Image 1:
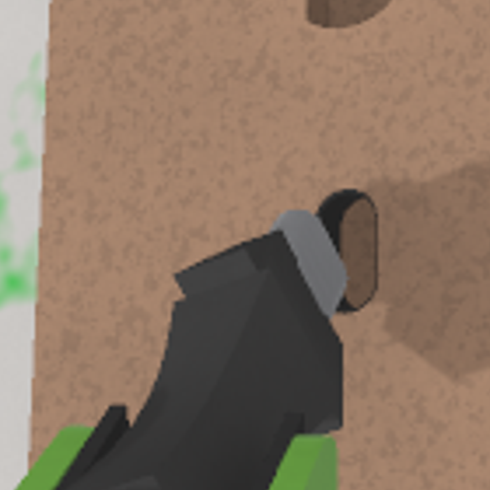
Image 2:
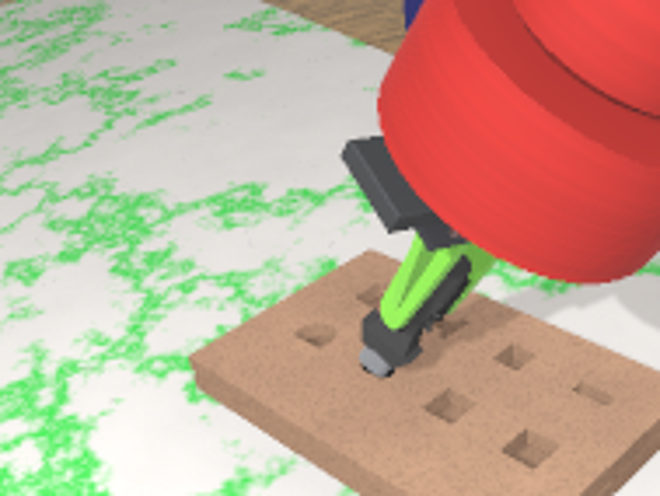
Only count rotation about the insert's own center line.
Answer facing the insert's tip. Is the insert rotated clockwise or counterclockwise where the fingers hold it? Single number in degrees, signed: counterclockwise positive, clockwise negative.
-24
